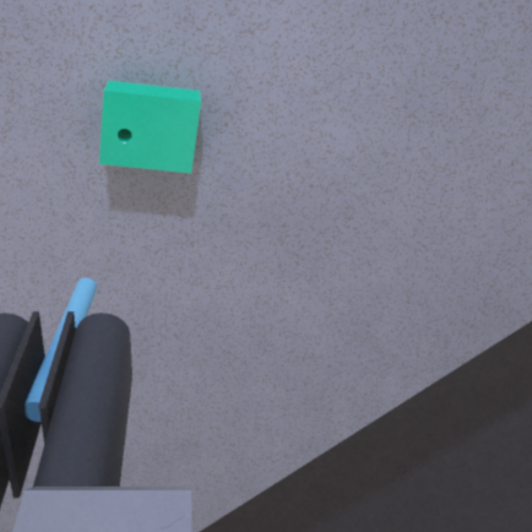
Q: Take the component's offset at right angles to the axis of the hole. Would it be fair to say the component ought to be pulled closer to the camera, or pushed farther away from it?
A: pulled
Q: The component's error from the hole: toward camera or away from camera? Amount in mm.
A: Away from camera, 2.7 mm.
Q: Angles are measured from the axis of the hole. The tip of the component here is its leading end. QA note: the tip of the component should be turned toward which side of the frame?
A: Left
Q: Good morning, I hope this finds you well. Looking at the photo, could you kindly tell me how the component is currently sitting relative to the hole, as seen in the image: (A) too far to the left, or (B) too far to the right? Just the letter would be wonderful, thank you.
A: B
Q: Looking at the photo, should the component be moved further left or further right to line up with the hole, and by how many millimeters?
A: Further left, 1.0 mm
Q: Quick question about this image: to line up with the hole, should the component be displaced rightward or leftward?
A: It should be displaced leftward.
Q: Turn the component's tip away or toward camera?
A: away
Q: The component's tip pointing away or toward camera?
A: toward
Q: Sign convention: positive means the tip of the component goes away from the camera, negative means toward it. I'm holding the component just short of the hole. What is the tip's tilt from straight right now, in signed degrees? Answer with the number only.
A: -2
